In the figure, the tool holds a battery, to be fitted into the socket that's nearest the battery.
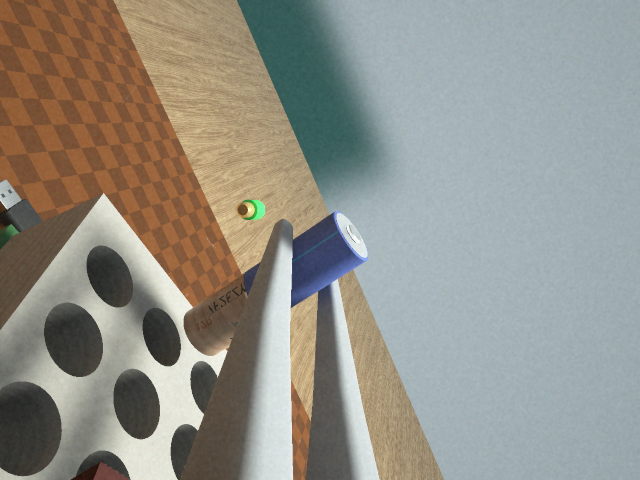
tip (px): (202, 332)
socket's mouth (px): (162, 336)
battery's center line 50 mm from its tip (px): (314, 259)
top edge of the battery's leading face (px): (189, 310)
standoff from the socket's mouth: 11.7 mm
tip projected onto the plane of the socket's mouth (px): (174, 343)

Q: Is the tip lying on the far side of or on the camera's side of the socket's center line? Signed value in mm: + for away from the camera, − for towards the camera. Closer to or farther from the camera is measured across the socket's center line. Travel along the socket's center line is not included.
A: +5.5

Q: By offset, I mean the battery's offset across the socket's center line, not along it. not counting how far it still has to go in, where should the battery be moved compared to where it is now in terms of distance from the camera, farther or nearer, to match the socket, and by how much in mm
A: nearer, 5.5 mm

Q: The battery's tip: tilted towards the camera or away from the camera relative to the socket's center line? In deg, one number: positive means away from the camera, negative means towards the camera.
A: +6

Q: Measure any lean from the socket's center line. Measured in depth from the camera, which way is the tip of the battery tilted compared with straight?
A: Away from the camera

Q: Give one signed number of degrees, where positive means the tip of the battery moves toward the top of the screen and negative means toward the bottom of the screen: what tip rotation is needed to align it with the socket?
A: 11

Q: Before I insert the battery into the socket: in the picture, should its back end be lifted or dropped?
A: Dropped
